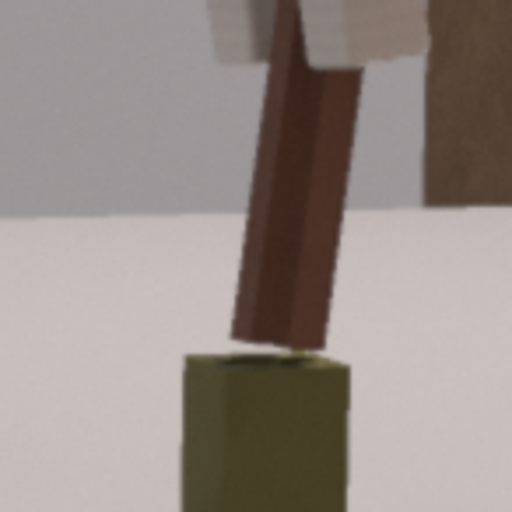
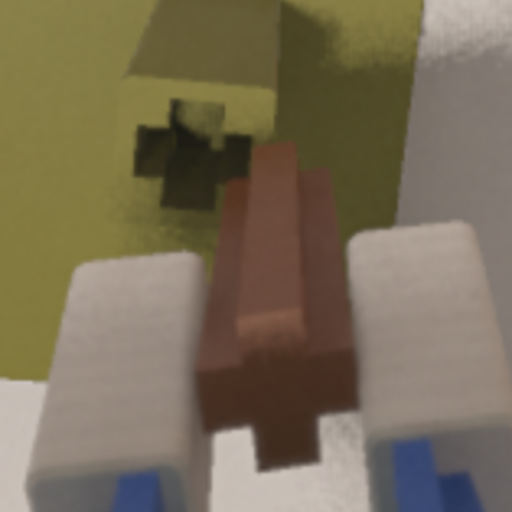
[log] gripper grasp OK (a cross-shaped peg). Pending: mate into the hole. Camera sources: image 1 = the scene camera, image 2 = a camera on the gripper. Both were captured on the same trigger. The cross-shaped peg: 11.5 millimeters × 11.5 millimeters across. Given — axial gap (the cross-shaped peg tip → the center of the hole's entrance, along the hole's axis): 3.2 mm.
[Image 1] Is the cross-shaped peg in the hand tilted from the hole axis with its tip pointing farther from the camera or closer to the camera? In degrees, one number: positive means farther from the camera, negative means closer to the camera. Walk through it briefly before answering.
If it were straight, the cross-shaped peg would be seen about 84° from end-on
It's seen about 86° from end-on
Its back end leans 86 - 84 = 2° farther from the camera, so its tip points closer to the camera
Final answer: -2

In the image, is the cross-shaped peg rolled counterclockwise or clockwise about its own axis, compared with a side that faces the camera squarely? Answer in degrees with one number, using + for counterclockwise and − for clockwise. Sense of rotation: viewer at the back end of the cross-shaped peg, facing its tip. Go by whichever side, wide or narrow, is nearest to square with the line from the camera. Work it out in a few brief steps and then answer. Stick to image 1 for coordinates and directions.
Across its tip, its midline runs from [239, 341] to [314, 348]
Square to the camera, that would run from [232, 339] to [322, 351]
So it's rolled about 34° counterclockwise
Final answer: 34

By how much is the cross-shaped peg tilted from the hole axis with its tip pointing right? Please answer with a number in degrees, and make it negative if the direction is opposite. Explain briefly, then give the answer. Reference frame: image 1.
Tip at [277, 345]
30 mm back along its center line: [310, 110]
If it were straight, that would be at [282, 108]
The difference has a component of 27.6 px right
At about 7.87 px/mm, that's 27.6 / 7.87 = 3.5 mm
Its back end leans asin(3.5 / 30) = 7° that way, so its tip points left
Final answer: -7

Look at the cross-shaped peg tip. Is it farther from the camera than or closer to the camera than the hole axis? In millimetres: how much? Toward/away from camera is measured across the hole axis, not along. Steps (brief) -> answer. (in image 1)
Image 1: tip at [277, 345], hole at [266, 360]
Image 2: tip at [281, 193], hole at [192, 156]
Let g be the gap along the axis, d the offset away from image 1's camera, and s the offset to the right in image 1
s ≈ 1.4 mm
In image 1 it looks 1.9 mm out along the axis: 0.99 g + 0.12 d = 1.9
In image 2 it looks 10.6 mm across the axis (right is positive): -0.97 d + 0.24 s = 10.6
Solving: g = 3.2 mm, d = -10.6 mm
Final answer: 10.6 mm closer

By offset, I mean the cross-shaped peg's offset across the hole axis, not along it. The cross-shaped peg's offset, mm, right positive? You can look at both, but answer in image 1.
1.4 mm

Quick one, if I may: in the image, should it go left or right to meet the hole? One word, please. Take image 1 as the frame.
left

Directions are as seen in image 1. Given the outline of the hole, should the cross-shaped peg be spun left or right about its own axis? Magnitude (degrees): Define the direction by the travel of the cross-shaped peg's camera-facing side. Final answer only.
13 degrees left
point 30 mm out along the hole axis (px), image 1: [271, 130]
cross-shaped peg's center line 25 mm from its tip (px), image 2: [280, 261]
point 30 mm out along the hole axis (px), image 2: [168, 270]
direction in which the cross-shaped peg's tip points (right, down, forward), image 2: [-0.10, -0.08, 0.99]
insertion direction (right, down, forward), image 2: [-0.09, -0.21, 0.97]
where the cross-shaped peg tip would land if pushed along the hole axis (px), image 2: [281, 183]
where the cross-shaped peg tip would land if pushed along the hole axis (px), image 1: [276, 370]

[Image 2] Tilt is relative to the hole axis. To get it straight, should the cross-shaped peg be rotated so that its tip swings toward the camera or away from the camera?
Toward the camera

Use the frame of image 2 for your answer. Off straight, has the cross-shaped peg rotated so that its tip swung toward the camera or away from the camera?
Away from the camera
